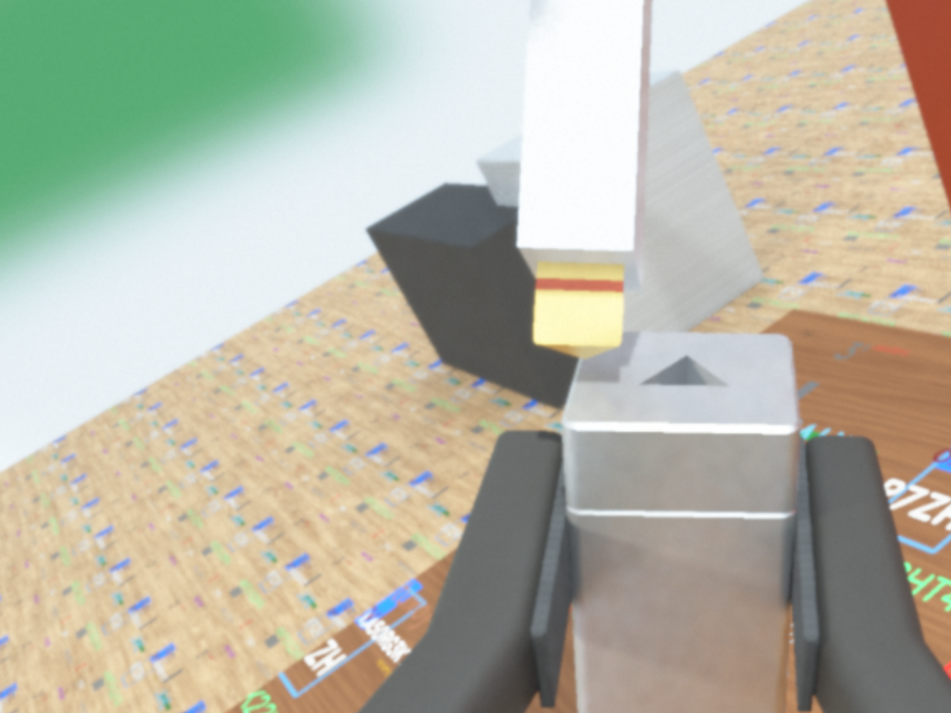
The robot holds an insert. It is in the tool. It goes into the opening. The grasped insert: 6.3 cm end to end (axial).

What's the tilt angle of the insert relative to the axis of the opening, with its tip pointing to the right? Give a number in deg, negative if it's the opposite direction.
-3.5
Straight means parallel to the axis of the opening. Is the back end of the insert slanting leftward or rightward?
It slants rightward.
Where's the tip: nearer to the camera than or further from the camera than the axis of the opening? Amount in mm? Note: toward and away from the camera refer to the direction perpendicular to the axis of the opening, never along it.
Nearer, 1.2 mm
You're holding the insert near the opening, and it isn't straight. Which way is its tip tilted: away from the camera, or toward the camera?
toward
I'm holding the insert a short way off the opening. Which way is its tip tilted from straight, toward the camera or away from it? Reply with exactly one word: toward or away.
toward
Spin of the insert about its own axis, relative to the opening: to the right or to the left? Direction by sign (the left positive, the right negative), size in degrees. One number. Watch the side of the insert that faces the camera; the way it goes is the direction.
0.0
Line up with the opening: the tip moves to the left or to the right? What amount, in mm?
Right, 10.3 mm
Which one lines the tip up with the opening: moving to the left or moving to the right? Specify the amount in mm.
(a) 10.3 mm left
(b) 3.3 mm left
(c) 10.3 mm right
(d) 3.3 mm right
c
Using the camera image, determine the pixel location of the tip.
(580, 349)
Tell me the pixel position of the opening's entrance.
(685, 374)
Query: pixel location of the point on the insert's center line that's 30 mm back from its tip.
(593, 54)
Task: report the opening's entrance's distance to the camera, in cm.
11.8 cm
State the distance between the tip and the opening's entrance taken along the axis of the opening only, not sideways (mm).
3.3 mm
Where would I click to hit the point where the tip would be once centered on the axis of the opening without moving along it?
(685, 343)
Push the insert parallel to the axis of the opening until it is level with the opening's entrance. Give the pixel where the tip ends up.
(581, 381)
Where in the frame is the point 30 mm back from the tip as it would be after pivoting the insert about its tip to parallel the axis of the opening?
(565, 21)
